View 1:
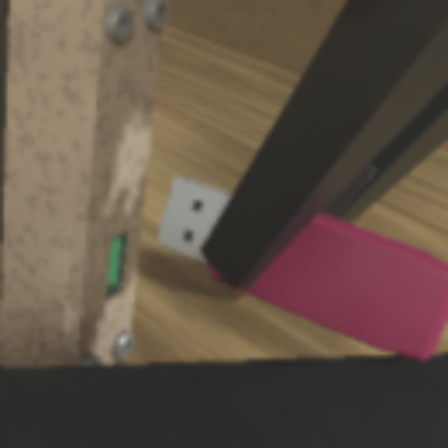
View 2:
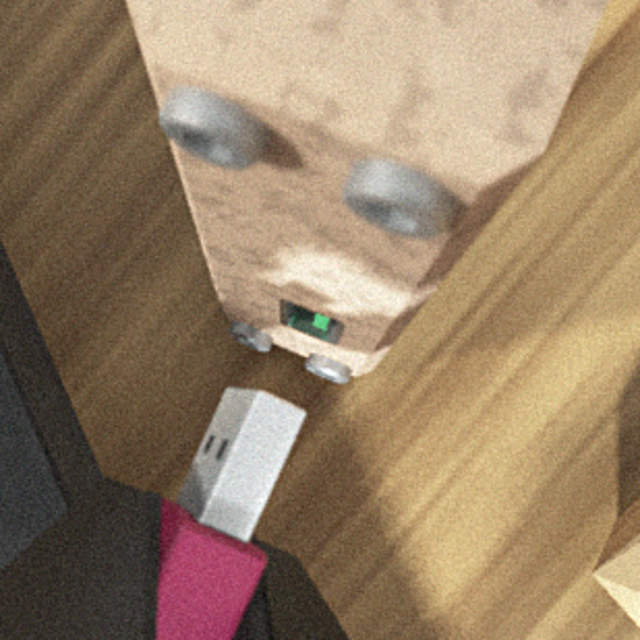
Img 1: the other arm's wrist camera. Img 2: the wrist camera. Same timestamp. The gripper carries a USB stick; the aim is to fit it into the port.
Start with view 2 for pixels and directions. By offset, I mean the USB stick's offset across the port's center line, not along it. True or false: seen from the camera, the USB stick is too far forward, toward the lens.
True
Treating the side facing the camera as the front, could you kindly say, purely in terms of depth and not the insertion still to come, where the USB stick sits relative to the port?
In front of it
